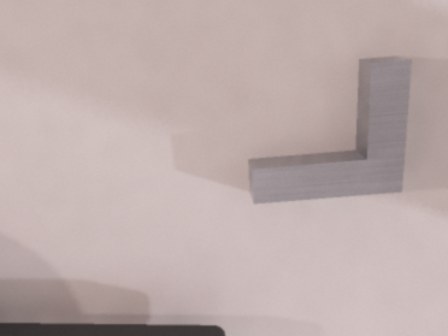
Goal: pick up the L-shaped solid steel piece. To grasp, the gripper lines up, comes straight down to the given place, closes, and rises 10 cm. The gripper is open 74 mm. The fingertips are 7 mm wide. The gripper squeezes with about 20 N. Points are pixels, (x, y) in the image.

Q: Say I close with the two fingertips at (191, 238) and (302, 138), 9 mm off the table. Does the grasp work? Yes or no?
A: No
